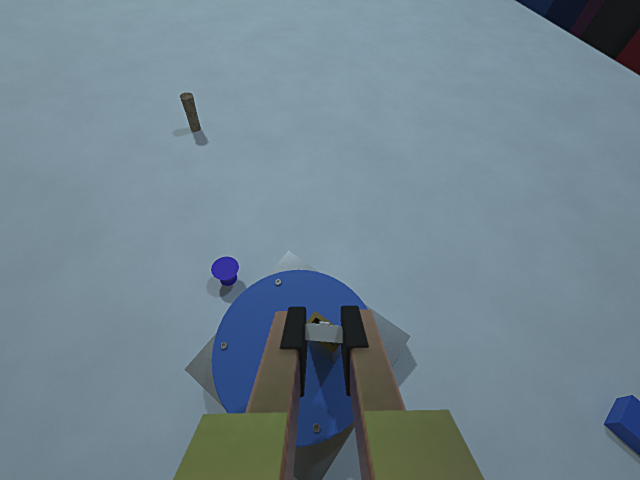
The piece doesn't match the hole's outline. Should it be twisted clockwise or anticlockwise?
clockwise
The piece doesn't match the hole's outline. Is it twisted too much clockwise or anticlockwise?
anticlockwise
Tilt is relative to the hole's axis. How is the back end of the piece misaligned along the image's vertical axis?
Tilted down
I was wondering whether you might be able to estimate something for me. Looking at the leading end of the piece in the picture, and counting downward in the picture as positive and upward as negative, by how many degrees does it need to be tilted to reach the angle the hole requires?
+14°
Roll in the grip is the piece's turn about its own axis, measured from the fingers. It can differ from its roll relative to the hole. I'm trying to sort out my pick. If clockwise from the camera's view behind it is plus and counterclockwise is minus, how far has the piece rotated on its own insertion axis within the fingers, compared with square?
6°
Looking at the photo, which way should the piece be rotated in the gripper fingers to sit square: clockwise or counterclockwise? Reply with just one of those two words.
counterclockwise
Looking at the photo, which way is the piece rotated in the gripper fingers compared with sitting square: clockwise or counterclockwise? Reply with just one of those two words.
clockwise
